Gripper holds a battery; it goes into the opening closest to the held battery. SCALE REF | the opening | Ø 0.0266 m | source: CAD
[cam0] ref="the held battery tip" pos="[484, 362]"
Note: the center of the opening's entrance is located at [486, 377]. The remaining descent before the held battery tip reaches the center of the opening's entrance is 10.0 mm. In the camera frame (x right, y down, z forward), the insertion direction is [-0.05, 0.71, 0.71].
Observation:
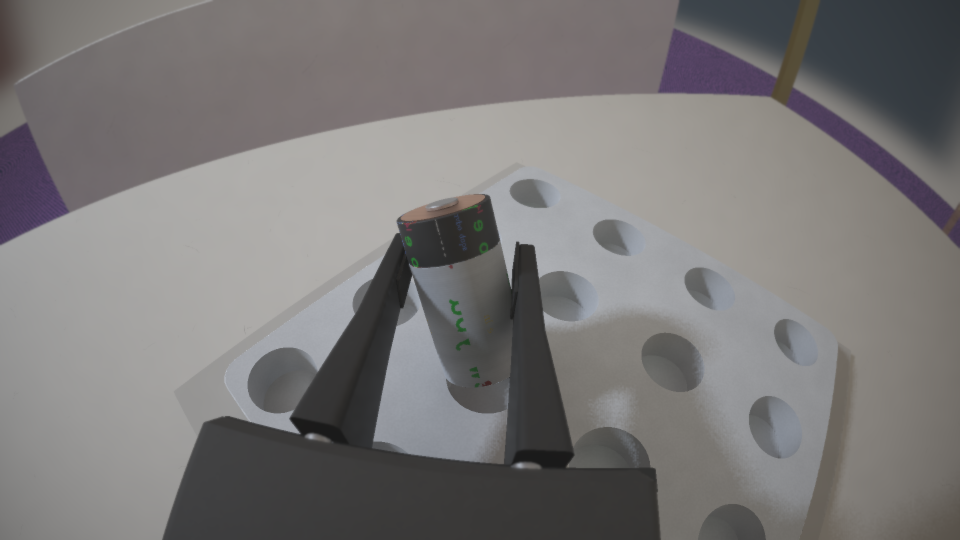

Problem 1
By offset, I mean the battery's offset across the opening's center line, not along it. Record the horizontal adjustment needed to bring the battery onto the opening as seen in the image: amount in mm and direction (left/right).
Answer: 1.1 mm right

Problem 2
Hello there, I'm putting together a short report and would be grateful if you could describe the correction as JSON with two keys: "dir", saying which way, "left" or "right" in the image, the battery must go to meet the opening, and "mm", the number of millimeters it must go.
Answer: {"dir": "right", "mm": 1.1}

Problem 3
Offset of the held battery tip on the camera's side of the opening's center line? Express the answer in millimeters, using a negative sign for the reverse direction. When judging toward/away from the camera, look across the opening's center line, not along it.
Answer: +0.6

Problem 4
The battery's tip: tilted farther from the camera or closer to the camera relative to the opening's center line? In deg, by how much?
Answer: closer, 24°

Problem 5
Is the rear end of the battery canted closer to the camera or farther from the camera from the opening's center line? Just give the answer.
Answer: farther

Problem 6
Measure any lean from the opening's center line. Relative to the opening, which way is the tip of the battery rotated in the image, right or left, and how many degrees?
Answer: Right, 18 degrees
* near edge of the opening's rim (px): [482, 413]
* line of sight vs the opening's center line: 30°
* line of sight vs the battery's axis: 58°
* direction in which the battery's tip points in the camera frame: [0.23, 0.91, 0.33]
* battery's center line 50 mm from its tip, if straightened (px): [497, 240]
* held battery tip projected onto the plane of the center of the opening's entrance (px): [482, 378]
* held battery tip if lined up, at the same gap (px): [488, 361]
